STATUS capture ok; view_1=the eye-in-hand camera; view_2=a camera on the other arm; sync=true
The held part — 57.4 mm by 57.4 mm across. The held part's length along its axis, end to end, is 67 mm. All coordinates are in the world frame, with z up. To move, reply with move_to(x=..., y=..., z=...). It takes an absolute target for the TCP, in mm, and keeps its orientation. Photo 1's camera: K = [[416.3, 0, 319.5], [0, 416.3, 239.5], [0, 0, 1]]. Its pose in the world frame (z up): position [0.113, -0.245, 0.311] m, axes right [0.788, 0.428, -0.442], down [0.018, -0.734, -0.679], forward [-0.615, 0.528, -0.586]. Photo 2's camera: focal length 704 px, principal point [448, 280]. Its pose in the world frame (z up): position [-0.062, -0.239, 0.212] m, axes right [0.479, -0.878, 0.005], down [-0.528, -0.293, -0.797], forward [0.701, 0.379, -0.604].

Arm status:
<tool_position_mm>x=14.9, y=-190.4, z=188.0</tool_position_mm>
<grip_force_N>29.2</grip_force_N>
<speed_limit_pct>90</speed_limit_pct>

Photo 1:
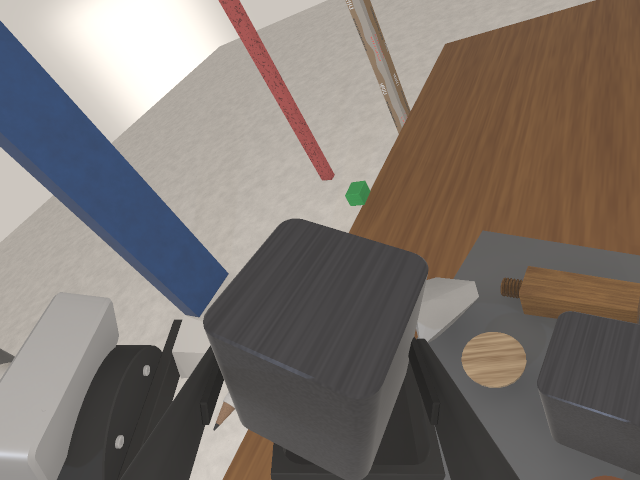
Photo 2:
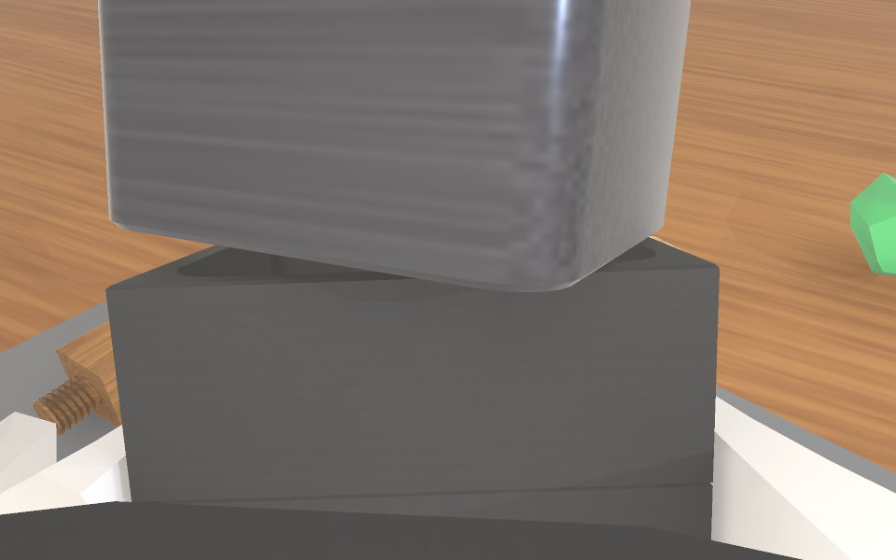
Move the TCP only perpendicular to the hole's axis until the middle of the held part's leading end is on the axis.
move_to(x=24.2, y=-185.6, z=182.6)
